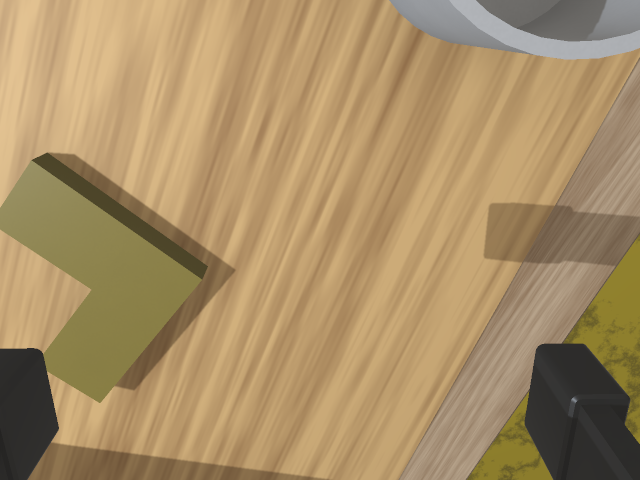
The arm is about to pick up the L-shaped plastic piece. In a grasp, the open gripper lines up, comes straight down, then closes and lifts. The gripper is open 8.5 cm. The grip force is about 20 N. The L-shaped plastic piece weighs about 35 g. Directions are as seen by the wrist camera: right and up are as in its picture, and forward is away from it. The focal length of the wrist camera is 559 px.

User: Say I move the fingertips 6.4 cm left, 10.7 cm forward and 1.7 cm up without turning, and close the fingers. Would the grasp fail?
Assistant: No
